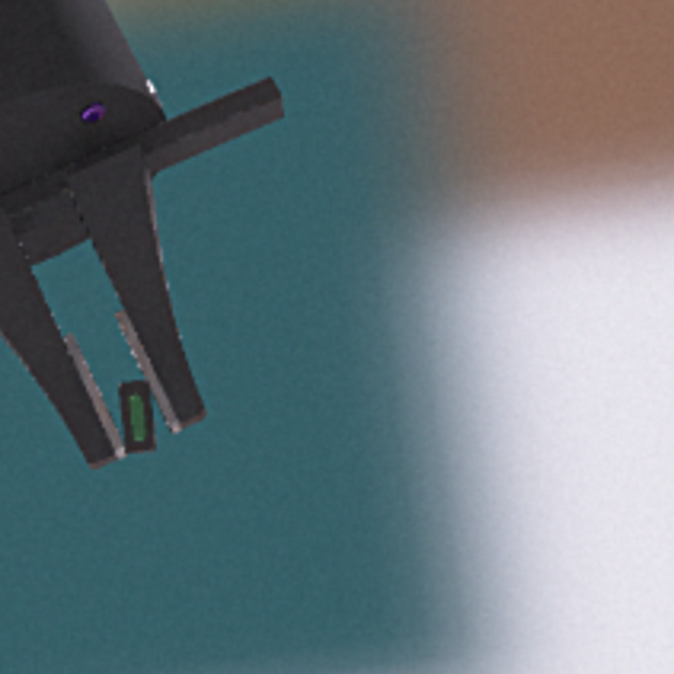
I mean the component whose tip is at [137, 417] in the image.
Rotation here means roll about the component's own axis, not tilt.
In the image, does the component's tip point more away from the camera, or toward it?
toward
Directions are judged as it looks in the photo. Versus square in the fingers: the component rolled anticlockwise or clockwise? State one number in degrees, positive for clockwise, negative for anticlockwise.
18
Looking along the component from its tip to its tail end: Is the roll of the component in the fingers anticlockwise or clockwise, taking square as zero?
clockwise
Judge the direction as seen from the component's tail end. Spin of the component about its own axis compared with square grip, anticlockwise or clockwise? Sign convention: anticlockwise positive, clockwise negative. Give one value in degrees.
18
